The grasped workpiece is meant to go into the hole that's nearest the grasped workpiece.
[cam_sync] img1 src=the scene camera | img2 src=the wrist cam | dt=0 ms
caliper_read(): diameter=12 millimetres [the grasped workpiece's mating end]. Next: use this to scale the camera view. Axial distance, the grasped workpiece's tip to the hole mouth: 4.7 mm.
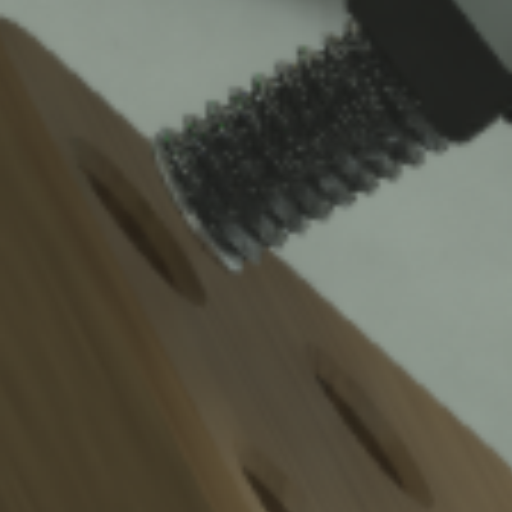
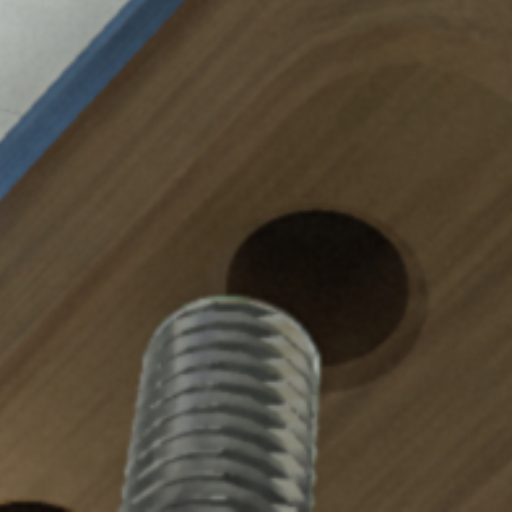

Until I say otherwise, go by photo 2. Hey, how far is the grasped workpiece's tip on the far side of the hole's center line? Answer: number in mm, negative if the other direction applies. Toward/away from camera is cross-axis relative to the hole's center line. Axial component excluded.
2.0
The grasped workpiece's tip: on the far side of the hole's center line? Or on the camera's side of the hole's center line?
Far side
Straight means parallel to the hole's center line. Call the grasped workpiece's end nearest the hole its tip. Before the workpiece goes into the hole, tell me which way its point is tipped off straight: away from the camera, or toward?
Toward
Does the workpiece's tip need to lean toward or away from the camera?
It needs to lean away from the camera.
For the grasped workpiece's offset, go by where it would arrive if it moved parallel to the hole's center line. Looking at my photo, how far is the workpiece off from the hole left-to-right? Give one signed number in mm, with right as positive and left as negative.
-5.4 mm
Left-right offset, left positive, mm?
5.4 mm
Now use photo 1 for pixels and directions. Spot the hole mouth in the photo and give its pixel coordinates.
(139, 221)
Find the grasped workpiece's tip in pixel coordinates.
(191, 205)
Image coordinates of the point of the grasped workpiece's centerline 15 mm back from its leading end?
(370, 100)
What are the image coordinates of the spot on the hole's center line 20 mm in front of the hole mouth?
(357, 53)
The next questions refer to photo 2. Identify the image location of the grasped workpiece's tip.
(232, 359)
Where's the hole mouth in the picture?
(316, 300)
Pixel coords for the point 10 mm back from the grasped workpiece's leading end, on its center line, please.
(221, 468)
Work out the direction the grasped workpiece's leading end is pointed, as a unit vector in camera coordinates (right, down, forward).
[0.01, -0.48, 0.88]
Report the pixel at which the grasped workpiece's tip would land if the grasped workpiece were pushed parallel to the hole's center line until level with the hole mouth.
(236, 319)
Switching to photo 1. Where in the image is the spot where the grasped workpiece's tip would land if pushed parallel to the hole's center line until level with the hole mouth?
(139, 245)
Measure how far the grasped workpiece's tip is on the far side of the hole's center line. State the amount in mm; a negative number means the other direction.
-5.6
